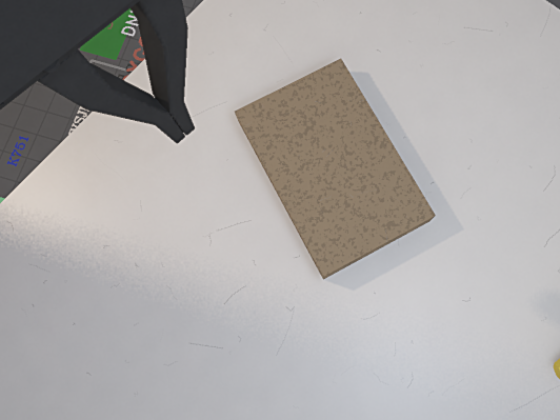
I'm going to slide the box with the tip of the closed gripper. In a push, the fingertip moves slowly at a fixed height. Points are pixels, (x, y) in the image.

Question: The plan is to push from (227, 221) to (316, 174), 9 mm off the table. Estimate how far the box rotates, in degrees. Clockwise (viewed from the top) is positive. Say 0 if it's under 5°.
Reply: 0
